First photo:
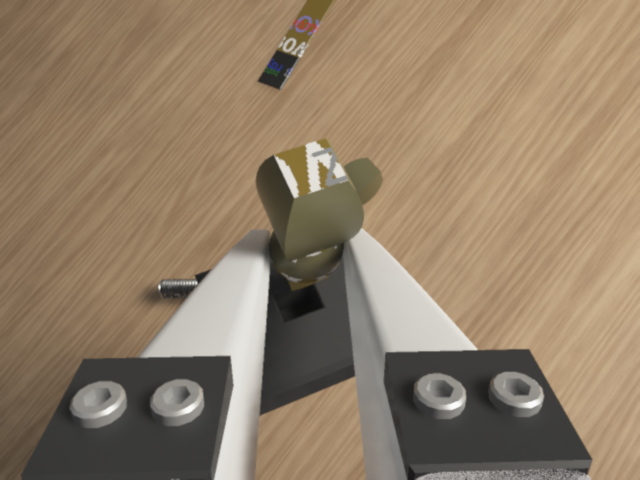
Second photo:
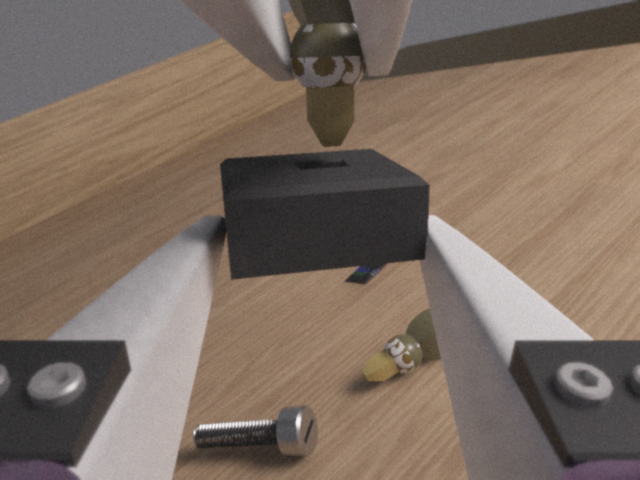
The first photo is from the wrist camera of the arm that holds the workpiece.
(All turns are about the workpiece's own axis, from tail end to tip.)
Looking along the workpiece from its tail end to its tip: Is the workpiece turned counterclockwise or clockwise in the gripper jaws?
Counterclockwise
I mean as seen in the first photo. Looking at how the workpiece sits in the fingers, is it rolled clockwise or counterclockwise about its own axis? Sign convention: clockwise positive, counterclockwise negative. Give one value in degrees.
-21
